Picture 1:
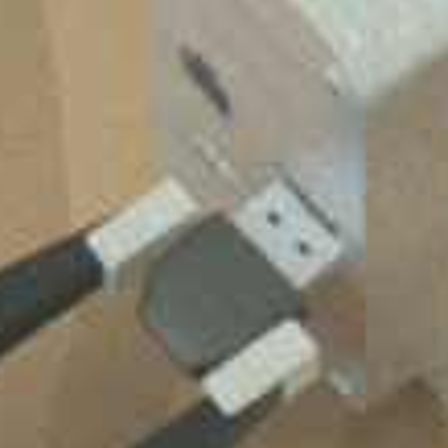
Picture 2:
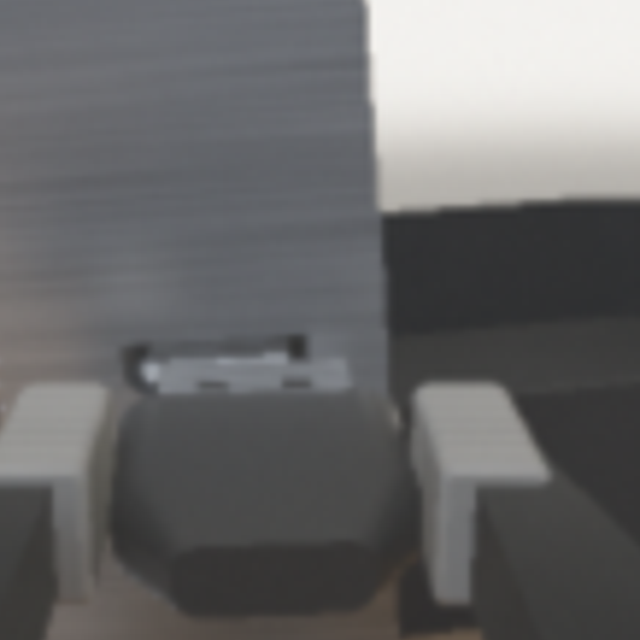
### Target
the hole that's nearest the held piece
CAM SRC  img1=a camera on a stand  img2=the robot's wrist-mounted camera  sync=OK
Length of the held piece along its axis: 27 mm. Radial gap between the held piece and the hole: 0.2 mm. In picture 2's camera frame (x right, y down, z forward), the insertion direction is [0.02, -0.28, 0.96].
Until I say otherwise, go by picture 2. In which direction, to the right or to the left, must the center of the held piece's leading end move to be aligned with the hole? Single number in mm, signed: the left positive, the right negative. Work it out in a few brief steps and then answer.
Tip at (252, 387), hole at (216, 370)
Gap along the axis ≈ 0.8 mm
Pushed straight in, it lands at (252, 384)
Its miss has a component of 37.8 px to the right
Scale that way ≈ 13.02 px/mm
Offset = 37.8 / 13.02 = 2.9 mm
Final answer: 2.9
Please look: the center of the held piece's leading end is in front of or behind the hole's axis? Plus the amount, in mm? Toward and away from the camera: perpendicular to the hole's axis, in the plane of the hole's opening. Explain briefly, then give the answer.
Picture 2: tip at (252, 387), hole at (216, 370)
Picture 1: tip at (313, 219), hole at (306, 198)
Let g be the gap along the axis, d the offset away from picture 2's camera, and s the offset to the right in picture 2
s ≈ 2.9 mm
In picture 2 it looks 0.7 mm out along the axis: 0.27 g + 0.96 d - 0.05 s = 0.7
In picture 1 it looks 0.7 mm out along the axis: 0.95 g + 0.29 d - 0.07 s = 0.7
Solving: g = 0.7 mm, d = 0.7 mm
Final answer: 0.7 mm behind
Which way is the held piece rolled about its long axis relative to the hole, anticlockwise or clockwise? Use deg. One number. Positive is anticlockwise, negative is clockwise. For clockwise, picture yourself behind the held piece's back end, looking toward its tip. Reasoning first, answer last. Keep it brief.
Across its tip, its midline runs from (160, 390) to (343, 384)
Matched to the hole, that would run from (160, 395) to (343, 379)
So it's rolled about 3° clockwise
Final answer: -3
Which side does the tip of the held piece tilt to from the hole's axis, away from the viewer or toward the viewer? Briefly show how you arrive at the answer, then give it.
If it were straight, the held piece would be seen about 16° from end-on
It's seen about 25° from end-on
Its back end leans 25 - 16 = 9° away from the viewer, so its tip points toward the viewer
Final answer: toward
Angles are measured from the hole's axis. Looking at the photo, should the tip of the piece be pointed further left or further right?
It should be pointed further right.
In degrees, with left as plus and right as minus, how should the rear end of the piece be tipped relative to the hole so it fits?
+6°
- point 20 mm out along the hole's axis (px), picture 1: (187, 275)
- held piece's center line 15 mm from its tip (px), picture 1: (231, 290)
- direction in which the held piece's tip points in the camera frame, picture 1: [0.76, -0.61, 0.22]
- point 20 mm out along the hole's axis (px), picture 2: (198, 457)
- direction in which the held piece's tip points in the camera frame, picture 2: [-0.06, -0.42, 0.90]
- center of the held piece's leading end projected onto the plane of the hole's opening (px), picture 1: (318, 216)
